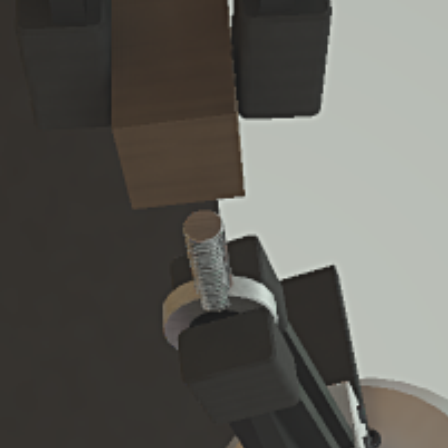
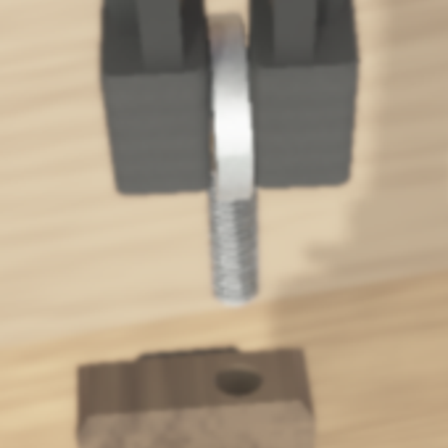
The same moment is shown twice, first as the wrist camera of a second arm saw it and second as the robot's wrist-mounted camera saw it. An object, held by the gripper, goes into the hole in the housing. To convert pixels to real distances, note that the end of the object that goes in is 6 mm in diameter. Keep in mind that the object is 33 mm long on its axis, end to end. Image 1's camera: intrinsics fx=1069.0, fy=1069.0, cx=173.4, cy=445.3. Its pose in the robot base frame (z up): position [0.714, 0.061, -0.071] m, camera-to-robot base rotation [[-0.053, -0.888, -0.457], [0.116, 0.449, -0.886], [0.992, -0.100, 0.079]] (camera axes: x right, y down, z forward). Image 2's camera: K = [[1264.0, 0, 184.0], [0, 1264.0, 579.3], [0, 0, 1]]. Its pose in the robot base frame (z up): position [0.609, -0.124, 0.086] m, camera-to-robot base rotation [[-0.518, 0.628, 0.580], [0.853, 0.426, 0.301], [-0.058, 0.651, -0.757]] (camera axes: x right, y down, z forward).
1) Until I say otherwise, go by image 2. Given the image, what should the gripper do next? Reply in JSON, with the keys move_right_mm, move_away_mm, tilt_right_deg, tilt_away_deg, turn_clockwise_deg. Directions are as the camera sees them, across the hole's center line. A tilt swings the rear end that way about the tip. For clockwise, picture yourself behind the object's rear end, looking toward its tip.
{"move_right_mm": 0.0, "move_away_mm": 0.1, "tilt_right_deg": 0, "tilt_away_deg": 0, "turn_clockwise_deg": 0}
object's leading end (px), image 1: [203, 225]
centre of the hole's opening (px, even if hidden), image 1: [190, 157]
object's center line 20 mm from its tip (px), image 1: [217, 305]
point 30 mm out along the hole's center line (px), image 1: [213, 291]
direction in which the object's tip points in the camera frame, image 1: [-0.14, -0.46, -0.88]
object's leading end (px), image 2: [235, 291]
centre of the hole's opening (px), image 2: [238, 379]
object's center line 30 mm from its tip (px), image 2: [227, 50]
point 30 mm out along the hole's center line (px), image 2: [231, 171]
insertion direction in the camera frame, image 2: [0.06, 0.65, 0.76]
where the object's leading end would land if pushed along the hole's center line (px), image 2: [238, 380]
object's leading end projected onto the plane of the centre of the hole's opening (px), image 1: [191, 157]
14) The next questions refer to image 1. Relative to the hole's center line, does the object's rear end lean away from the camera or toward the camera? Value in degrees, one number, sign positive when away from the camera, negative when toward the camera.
0
